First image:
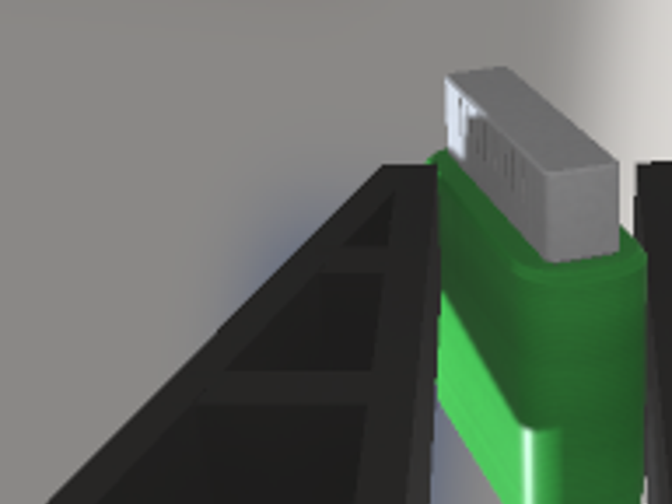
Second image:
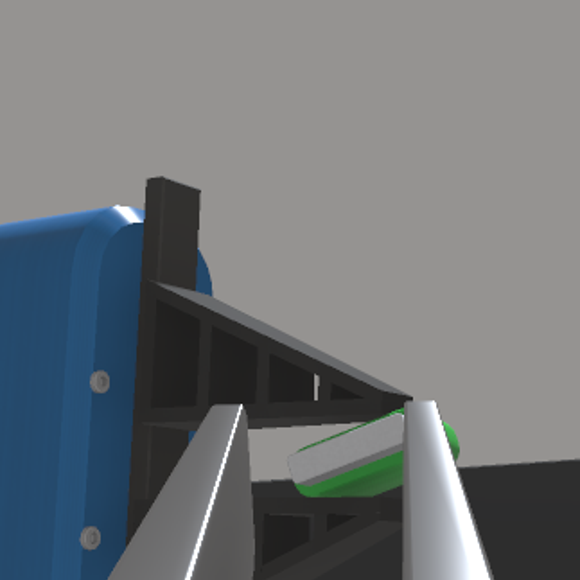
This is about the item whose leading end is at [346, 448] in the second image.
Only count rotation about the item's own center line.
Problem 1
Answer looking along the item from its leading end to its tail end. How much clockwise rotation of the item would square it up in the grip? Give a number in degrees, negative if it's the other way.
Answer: 20

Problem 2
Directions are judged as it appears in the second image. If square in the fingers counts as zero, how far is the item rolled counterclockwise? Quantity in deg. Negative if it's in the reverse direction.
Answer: 20
